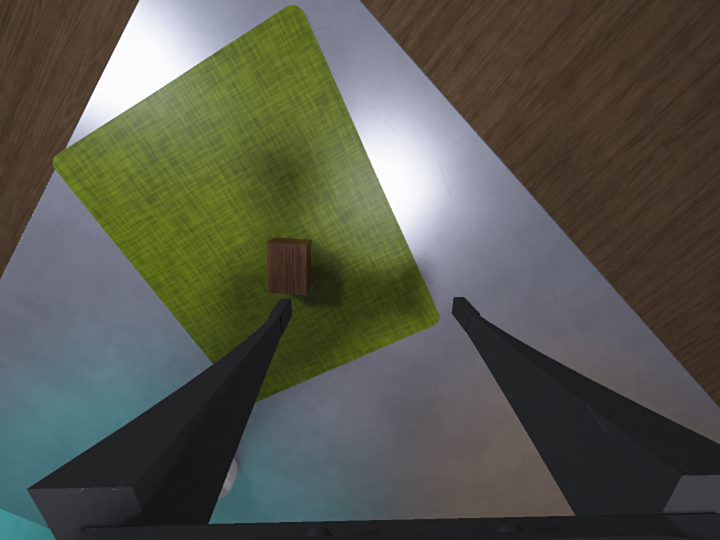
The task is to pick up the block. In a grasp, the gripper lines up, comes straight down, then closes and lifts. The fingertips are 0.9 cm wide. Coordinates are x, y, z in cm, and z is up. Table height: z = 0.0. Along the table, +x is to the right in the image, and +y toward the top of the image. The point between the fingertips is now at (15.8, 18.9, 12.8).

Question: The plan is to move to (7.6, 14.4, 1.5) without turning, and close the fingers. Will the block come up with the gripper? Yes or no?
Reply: No

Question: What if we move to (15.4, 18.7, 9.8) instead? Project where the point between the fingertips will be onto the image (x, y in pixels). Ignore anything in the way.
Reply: (364, 291)

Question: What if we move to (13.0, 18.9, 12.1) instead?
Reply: (329, 302)

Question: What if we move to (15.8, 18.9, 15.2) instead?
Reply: (375, 326)
